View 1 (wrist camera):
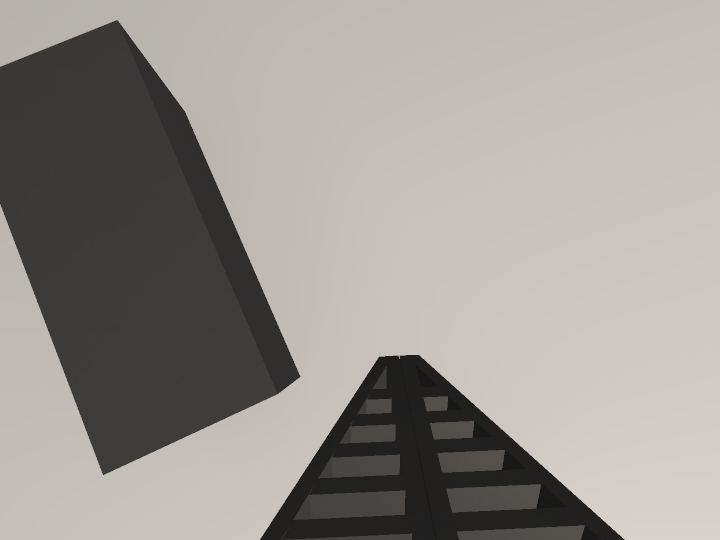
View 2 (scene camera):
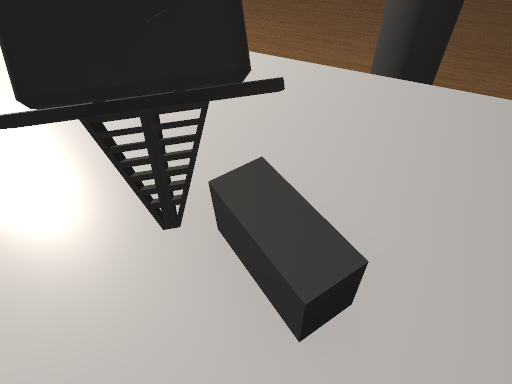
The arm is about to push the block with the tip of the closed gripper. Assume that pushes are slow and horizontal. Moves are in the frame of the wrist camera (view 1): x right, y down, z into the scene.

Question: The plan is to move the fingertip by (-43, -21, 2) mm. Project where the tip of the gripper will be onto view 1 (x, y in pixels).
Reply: (202, 274)

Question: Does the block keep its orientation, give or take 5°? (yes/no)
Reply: no

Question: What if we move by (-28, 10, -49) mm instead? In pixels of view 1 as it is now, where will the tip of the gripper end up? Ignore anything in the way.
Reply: (199, 531)
